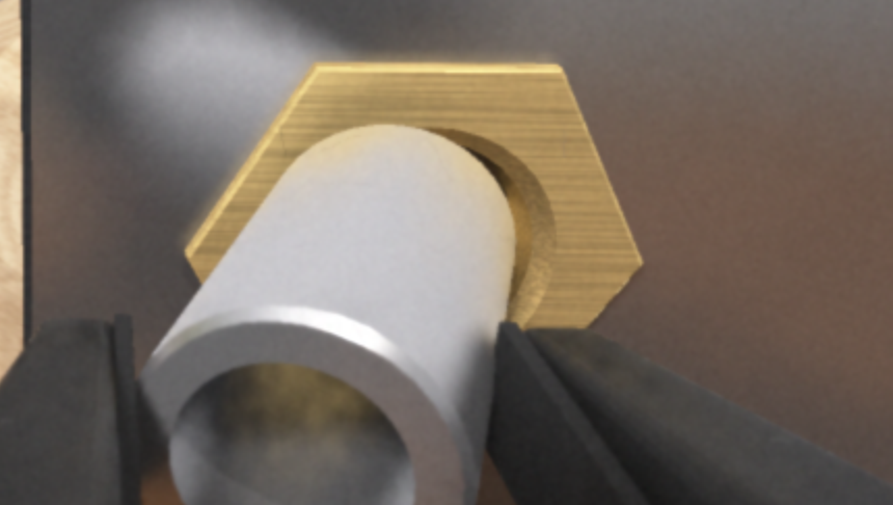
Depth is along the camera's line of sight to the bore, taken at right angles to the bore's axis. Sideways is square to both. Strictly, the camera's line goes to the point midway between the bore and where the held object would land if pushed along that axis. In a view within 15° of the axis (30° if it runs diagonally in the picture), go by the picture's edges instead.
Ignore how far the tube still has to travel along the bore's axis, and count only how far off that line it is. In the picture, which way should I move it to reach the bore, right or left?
right

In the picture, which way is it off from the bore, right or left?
left

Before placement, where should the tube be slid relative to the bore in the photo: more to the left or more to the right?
It should be slid more to the right.

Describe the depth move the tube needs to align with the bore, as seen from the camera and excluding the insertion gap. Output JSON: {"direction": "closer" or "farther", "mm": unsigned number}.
{"direction": "farther", "mm": 7.2}

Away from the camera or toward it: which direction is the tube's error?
Toward the camera.

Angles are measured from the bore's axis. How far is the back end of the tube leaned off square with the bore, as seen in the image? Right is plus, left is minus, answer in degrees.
-17°

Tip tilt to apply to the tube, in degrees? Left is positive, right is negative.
+17°

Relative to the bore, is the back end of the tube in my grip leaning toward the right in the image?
No
